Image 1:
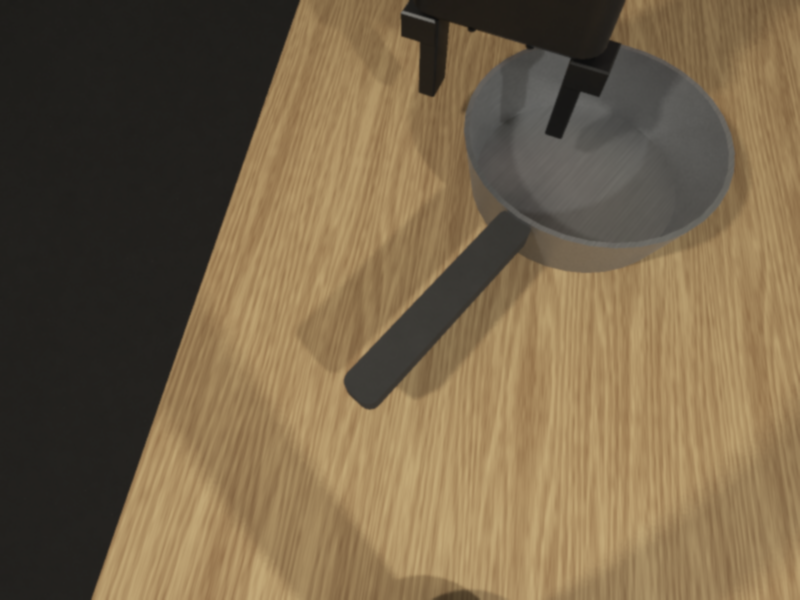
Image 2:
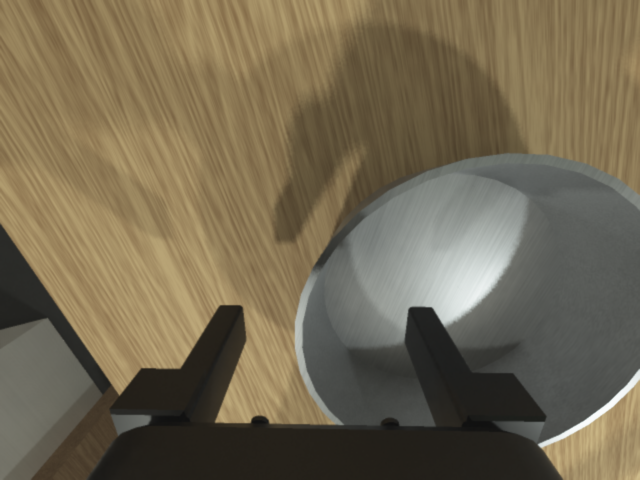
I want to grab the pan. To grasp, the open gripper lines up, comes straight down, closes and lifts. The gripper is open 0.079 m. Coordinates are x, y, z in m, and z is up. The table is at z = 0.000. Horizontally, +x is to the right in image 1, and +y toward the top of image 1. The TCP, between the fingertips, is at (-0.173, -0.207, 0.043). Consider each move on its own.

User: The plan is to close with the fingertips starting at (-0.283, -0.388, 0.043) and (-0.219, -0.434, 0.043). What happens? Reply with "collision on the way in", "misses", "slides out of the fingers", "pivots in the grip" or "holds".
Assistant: pivots in the grip

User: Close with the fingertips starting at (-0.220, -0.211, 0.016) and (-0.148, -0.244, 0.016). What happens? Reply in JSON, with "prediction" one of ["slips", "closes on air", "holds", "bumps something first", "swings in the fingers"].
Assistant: {"prediction": "swings in the fingers"}

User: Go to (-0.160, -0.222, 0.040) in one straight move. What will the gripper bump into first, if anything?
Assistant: Nothing

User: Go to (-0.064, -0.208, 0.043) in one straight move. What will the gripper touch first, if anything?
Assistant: The pan
